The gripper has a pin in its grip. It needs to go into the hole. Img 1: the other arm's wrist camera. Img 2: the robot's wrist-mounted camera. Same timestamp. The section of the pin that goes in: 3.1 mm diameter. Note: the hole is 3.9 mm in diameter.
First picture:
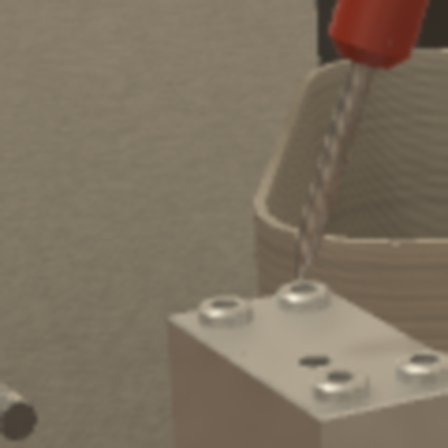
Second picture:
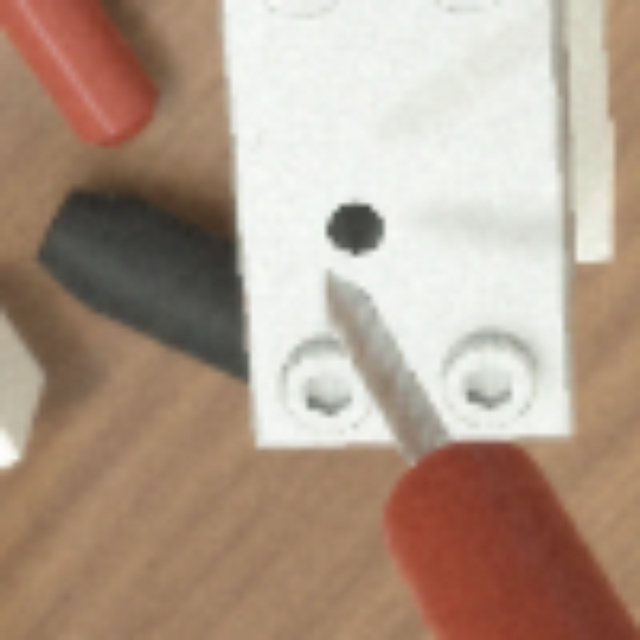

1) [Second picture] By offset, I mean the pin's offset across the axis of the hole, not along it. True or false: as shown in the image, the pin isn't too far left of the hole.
False

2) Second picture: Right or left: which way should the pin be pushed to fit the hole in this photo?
It should be pushed to the right.

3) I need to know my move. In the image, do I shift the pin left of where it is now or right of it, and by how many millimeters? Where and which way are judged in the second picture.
Right of it, 1 mm

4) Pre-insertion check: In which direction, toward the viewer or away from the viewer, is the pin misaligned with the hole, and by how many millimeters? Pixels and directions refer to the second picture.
Toward the viewer, 2 mm

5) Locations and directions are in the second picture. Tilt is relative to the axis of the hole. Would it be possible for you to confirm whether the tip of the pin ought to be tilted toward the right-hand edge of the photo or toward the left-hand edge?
It ought to be tilted toward the right-hand edge.
